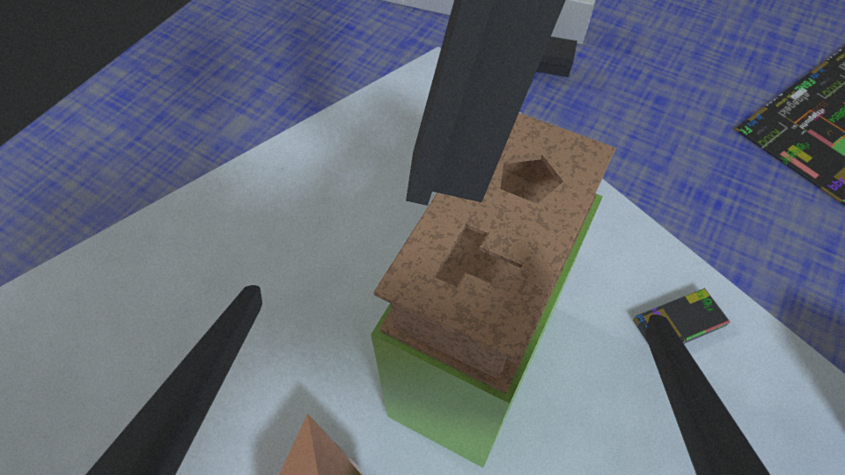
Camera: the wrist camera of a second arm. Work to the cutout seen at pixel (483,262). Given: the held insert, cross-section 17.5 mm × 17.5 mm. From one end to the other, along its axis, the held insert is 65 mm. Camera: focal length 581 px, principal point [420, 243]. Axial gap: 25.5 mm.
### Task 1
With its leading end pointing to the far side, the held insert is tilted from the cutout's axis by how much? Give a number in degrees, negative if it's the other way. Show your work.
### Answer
Leading end at [445, 183]
30 mm back along its center line: [483, 72]
If it were straight, that would be at [450, 86]
The difference has a component of 21.5 px to the far side
At about 3.6 px/mm, that's 21.5 / 3.6 = 6.0 mm
Its top leans asin(6.0 / 30) = 12° that way, so its leading end points to the near side
Final answer: -12
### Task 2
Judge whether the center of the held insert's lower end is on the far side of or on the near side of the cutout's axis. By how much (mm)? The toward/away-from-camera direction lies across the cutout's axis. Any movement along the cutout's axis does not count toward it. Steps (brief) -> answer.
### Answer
Leading end at [445, 183], cutout at [483, 262]
Gap along the axis ≈ 25.5 mm
Pushed straight in, it lands at [443, 241]
Its miss has a component of 16.3 px to the far side
Scale that way ≈ 3.18 px/mm
Offset = 16.3 / 3.18 = 5.1 mm
Final answer: Far side, 5.1 mm
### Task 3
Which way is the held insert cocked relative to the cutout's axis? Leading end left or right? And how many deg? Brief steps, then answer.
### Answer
Leading end at [445, 183]
30 mm back along its center line: [483, 72]
If it were straight, that would be at [450, 86]
The difference has a component of 31.4 px right
At about 5.17 px/mm, that's 31.4 / 5.17 = 6.1 mm
Its top leans asin(6.1 / 30) = 12° that way, so its leading end points left
Final answer: Left, 12 degrees
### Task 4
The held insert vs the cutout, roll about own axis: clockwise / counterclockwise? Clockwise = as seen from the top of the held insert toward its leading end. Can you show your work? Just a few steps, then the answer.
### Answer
Across its leading end, its midline runs from [409, 175] to [481, 191]
Matched to the cutout, that would run from [413, 167] to [479, 200]
So it's rolled about 22° counterclockwise
Final answer: Counterclockwise
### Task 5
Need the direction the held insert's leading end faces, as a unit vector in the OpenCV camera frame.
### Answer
[-0.22, 0.66, 0.72]
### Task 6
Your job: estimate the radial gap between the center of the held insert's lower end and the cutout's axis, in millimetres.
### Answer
12.3 mm
